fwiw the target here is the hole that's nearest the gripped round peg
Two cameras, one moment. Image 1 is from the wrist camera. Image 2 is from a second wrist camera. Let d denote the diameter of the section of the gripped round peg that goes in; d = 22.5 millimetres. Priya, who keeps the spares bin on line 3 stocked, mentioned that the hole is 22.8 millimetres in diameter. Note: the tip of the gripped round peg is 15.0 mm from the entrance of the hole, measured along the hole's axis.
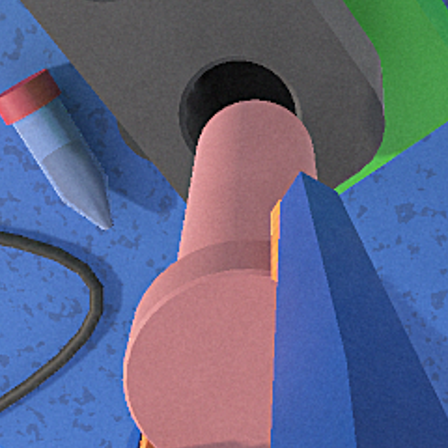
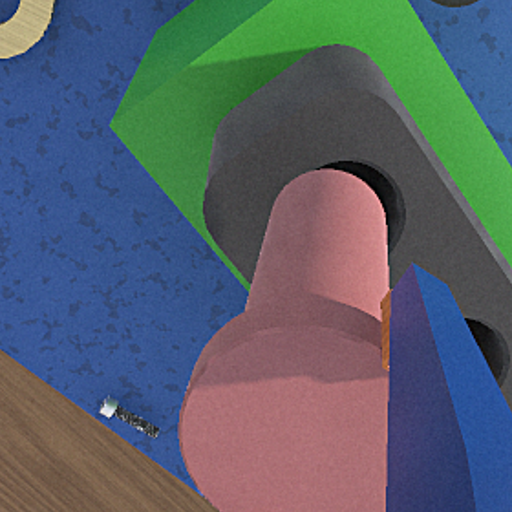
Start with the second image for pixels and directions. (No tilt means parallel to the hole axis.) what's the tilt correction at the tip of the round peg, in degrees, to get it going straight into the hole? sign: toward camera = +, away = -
+2.5°

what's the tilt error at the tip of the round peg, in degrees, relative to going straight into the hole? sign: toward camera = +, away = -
-2.5°

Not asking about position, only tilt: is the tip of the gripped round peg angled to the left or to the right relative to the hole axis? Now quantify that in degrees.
Right, 4.5°

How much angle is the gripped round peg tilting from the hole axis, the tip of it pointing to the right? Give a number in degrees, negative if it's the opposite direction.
4.5

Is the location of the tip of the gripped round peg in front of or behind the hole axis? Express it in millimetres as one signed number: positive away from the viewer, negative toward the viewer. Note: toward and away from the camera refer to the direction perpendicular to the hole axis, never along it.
-4.0

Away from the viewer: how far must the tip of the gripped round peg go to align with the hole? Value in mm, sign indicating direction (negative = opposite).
4.0

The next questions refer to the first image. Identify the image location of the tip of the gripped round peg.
(255, 157)

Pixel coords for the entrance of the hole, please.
(239, 118)

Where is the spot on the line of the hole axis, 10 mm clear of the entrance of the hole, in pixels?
(234, 132)

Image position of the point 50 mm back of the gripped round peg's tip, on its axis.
(252, 272)

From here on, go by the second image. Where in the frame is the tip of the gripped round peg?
(328, 226)

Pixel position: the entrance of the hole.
(345, 216)

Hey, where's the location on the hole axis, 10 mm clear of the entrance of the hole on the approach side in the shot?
(349, 234)

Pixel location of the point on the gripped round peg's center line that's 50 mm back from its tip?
(316, 335)

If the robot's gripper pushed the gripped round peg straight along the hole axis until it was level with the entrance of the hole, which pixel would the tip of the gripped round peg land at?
(324, 200)

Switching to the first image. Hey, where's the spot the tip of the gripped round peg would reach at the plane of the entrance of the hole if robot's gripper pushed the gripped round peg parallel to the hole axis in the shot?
(262, 134)
